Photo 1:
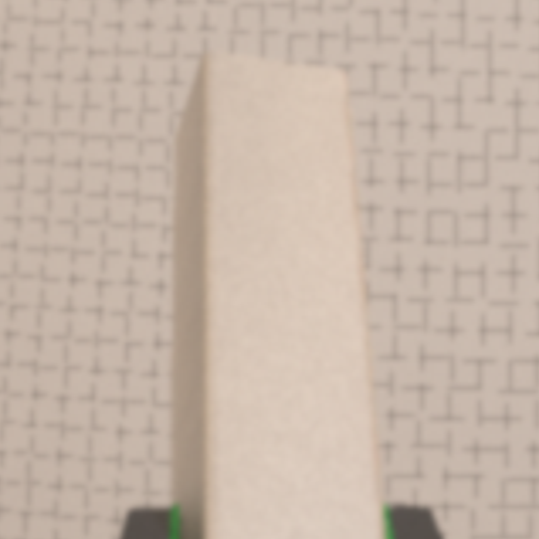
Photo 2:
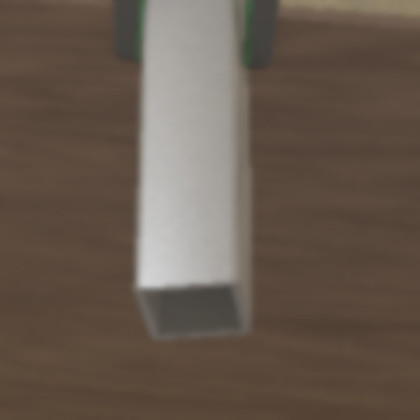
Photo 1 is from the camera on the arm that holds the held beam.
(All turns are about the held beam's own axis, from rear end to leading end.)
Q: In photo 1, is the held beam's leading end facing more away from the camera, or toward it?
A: Away

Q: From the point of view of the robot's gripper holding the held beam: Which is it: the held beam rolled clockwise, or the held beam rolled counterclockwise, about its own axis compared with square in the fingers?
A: Clockwise

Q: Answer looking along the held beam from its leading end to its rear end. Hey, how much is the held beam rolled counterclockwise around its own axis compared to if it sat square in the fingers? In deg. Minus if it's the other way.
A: +14

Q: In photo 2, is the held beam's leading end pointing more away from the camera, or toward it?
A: Toward
